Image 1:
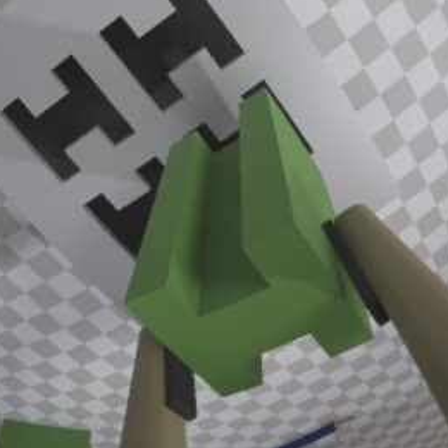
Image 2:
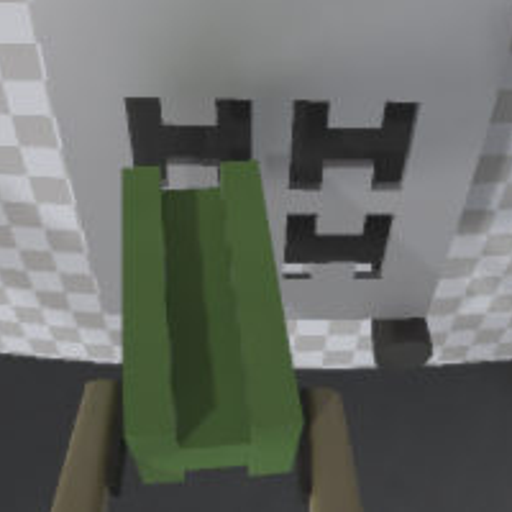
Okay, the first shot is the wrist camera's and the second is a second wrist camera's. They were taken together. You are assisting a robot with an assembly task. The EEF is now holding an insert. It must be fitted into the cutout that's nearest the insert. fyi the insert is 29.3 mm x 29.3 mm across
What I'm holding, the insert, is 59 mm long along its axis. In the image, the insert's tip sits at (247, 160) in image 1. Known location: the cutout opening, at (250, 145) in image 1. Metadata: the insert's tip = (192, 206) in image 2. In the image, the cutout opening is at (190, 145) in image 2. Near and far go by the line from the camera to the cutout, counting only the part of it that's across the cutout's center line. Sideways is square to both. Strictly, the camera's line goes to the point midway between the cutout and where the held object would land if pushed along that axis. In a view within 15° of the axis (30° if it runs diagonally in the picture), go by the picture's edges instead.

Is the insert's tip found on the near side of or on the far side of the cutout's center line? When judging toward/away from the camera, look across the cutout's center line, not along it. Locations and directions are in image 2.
Far side

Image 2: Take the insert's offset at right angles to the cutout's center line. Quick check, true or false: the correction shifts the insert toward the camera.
True

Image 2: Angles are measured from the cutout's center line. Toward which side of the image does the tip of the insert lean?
Left

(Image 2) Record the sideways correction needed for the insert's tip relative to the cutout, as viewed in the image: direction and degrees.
Right, 8°

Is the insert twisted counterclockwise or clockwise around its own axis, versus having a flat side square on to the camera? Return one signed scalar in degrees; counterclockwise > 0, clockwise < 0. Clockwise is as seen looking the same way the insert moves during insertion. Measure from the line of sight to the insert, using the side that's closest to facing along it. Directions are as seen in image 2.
-1

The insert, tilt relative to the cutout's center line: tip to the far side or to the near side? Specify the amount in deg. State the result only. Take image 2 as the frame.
3° to the near side

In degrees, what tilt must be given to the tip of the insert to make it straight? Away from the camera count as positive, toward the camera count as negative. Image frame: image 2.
+3°

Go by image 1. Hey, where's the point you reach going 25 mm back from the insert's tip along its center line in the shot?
(250, 211)

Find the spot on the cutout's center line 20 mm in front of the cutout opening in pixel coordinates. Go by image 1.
(263, 176)

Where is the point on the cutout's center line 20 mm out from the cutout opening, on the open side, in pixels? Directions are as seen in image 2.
(183, 207)

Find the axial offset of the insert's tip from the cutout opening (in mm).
15.7

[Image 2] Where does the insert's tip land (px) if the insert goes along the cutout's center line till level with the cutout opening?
(197, 159)

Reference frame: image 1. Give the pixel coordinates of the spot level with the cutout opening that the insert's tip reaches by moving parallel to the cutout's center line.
(238, 137)

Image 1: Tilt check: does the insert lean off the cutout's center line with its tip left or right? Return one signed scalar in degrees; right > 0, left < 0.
8

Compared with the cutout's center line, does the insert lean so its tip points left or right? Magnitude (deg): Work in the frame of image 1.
8° right
